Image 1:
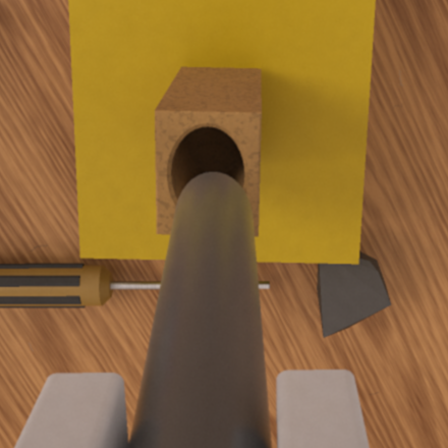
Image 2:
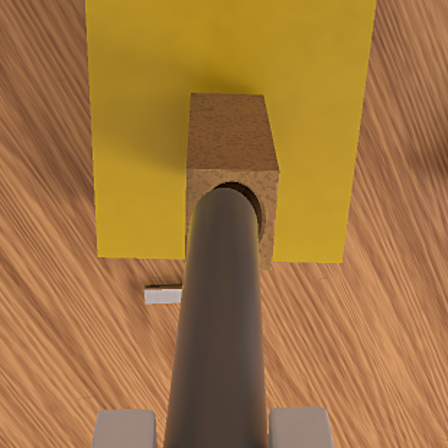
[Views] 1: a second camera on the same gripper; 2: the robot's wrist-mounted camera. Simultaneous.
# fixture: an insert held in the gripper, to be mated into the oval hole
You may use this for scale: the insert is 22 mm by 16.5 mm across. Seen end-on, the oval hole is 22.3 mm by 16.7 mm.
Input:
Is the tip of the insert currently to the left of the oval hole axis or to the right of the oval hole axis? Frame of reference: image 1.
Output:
right
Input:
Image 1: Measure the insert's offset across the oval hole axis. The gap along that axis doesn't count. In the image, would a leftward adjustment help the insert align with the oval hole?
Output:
Yes
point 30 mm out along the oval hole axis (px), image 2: [234, 280]
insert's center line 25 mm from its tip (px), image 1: [211, 267]
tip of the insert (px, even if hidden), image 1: [214, 220]
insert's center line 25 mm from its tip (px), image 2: [221, 280]
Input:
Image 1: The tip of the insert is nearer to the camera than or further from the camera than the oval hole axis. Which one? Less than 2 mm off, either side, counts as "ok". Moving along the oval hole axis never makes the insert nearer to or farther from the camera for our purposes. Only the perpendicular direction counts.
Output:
further
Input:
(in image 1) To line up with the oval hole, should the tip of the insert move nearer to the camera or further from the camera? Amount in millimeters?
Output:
5.1 mm nearer
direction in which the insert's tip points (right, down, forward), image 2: [0.03, -0.50, 0.87]
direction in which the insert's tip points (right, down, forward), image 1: [-0.03, -0.29, 0.96]
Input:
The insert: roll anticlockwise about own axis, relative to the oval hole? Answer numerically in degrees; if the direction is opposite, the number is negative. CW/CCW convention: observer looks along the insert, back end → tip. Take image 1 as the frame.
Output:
2
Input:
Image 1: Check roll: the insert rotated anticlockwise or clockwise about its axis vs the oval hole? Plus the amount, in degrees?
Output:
2 deg anticlockwise
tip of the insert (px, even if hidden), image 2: [223, 227]
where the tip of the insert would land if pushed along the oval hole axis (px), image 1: [217, 199]
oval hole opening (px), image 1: [207, 175]
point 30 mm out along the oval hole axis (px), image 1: [197, 219]
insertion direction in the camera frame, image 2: [-0.01, -0.50, 0.86]
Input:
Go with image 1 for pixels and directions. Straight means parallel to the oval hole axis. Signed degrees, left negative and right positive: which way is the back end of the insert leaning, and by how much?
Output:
+2°
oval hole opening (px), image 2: [230, 222]
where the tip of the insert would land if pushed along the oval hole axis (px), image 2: [222, 202]
